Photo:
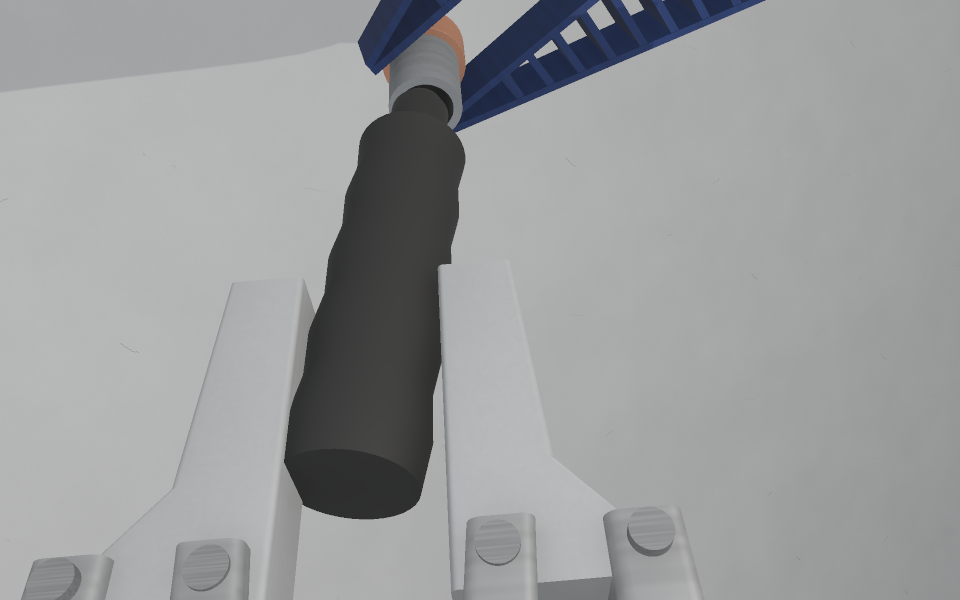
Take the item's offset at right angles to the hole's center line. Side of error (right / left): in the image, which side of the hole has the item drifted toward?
Left
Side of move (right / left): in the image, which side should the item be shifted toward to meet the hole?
Right
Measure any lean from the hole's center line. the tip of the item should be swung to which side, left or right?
left
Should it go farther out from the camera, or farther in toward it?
Farther out from the camera, 7.0 mm.
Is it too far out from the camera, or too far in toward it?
Too far in toward the camera, 7.0 mm.
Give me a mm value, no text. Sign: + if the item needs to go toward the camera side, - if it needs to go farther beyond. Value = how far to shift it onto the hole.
-7.0
